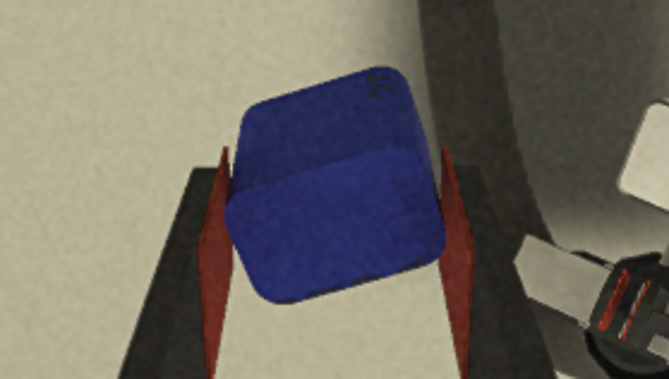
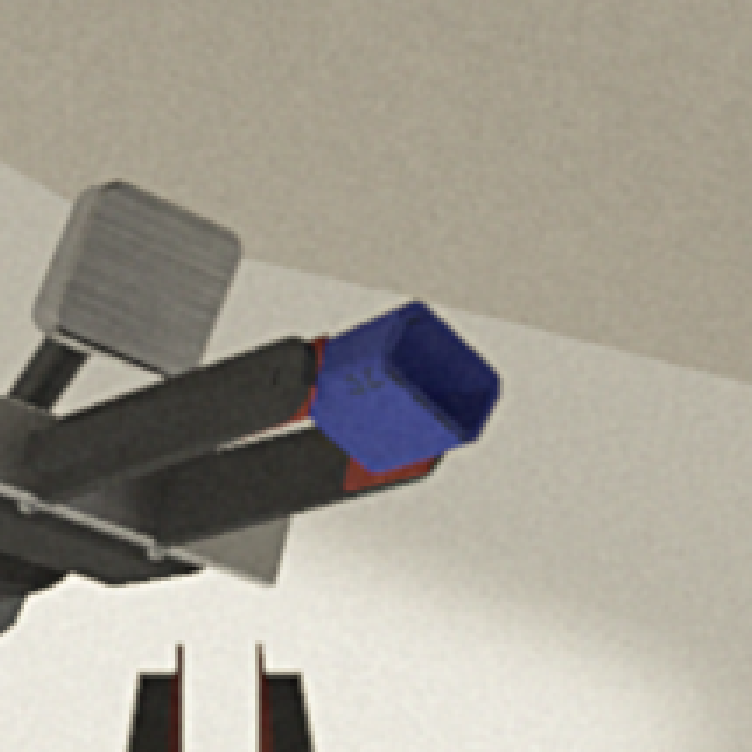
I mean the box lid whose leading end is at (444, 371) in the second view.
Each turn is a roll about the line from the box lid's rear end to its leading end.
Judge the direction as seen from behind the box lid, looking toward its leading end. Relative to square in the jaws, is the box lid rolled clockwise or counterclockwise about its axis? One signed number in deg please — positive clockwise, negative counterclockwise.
-18
